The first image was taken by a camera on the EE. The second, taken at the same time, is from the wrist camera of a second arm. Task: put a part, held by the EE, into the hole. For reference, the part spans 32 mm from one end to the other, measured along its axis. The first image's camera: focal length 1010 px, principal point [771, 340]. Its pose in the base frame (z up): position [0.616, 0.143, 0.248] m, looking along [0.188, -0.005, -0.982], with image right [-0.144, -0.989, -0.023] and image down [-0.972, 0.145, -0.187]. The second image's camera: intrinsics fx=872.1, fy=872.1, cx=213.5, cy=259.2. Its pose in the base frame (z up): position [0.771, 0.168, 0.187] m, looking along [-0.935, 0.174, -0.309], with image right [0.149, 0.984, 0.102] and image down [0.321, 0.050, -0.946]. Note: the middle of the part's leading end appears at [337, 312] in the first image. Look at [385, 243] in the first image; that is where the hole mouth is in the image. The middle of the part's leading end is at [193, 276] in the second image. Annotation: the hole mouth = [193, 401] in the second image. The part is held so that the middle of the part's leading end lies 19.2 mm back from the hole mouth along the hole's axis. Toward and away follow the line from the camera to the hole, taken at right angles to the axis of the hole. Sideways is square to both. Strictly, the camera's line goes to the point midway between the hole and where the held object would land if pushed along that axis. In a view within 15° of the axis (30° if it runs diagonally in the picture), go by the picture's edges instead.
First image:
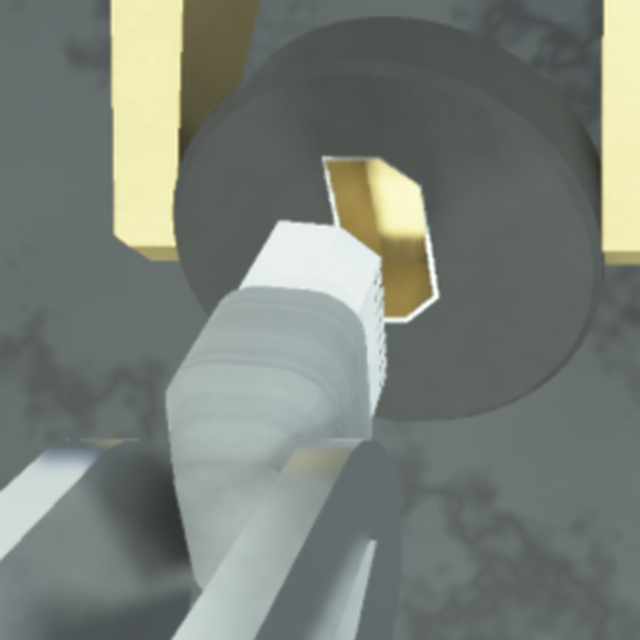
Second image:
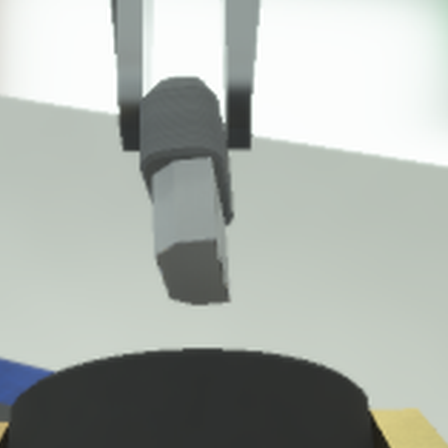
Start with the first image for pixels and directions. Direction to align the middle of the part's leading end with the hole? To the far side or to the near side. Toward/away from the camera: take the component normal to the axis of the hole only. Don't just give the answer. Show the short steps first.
The first image: tip at [337, 312], hole at [385, 243]
The second image: tip at [193, 276], hole at [193, 401]
Let g be the gap along the axis, d the offset away from the first image's camera, and s the offset to the right in the first image
s ≈ -1.3 mm
In the first image it looks 8.9 mm out along the axis: 0.53 g + 0.85 d + 0.01 s = 8.9
In the second image it looks 19.0 mm out along the axis: 0.95 g - 0.26 d - 0.15 s = 19.0
Solving: g = 19.4 mm, d = -1.6 mm
Answer: Far side
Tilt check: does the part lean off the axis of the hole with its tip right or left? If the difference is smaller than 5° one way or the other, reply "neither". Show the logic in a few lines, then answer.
Tip at [337, 312]
30 mm back along its center line: [250, 513]
If it were straight, that would be at [241, 507]
The difference has a component of 10.6 px right
At about 13.02 px/mm, that's 10.6 / 13.02 = 0.8 mm
Its tail end leans asin(0.8 / 30) = 2° that way, so its tip points left
Answer: neither
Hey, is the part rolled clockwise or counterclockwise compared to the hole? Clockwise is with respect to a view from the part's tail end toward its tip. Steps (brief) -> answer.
Across its tip, its midline runs from [290, 309] to [384, 316]
Matched to the hole, that would run from [291, 313] to [383, 312]
So it's rolled about 6° clockwise
Answer: Clockwise
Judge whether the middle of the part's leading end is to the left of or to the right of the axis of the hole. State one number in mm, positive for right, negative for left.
-1.3
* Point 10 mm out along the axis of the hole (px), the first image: [365, 284]
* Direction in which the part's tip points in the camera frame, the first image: [-0.10, -0.58, 0.81]
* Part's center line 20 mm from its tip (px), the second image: [188, 168]
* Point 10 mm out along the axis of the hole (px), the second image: [192, 337]
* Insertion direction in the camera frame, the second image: [0.03, 0.89, -0.45]
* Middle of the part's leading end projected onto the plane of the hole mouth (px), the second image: [196, 397]
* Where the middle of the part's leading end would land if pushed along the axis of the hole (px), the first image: [379, 228]
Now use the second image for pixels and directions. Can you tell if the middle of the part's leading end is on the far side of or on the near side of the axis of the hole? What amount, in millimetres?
2.0 mm to the near side
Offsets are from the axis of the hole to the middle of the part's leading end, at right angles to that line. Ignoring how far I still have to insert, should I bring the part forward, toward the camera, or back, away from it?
I should bring it back.
